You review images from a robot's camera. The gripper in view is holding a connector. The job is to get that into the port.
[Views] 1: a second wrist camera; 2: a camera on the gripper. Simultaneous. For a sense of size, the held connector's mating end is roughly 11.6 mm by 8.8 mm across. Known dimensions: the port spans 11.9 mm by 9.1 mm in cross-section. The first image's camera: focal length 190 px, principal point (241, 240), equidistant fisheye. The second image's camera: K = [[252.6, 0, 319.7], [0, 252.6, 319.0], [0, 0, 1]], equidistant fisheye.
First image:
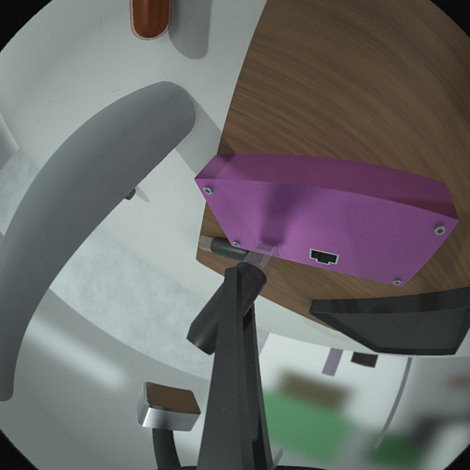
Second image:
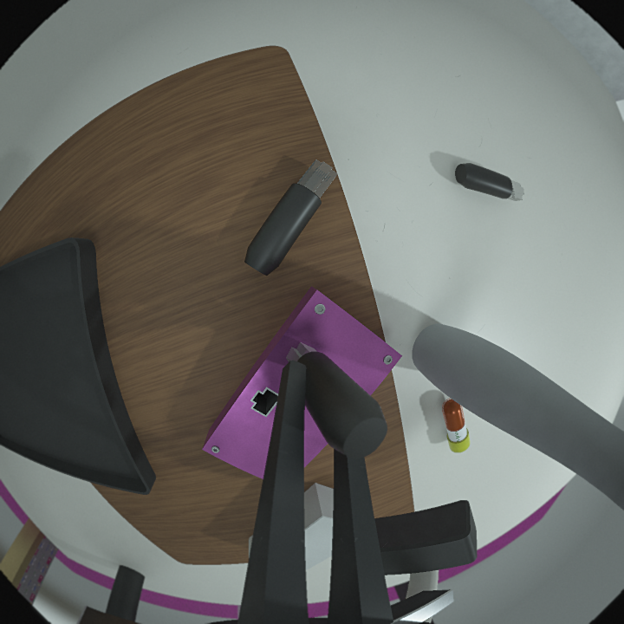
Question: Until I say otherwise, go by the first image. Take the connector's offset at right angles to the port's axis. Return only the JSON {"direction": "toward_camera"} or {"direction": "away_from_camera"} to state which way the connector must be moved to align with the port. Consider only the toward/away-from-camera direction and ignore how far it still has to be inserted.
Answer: {"direction": "toward_camera"}
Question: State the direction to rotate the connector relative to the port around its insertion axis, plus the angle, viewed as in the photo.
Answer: clockwise, 6.8°
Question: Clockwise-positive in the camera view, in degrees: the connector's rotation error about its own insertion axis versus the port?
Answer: -6.8°
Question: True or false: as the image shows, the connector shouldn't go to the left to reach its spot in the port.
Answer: True
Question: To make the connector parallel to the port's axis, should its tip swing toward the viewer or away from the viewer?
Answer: Toward
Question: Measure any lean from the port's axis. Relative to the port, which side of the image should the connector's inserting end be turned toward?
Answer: Left
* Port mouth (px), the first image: (323, 256)
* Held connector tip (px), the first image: (268, 248)
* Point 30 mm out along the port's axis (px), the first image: (304, 320)
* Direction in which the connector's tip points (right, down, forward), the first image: [0.54, -0.68, 0.49]
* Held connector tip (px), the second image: (300, 357)
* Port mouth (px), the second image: (266, 402)
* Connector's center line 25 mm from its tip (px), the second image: (320, 383)
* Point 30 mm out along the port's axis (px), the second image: (264, 446)
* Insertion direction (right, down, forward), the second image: [-0.16, -0.21, 0.96]
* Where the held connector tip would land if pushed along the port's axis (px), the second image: (299, 355)
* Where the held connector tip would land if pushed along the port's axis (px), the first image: (269, 245)
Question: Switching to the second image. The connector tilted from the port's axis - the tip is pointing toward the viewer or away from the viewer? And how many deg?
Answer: 0.2° toward
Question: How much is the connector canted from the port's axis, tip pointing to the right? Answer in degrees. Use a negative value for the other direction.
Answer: -10.4
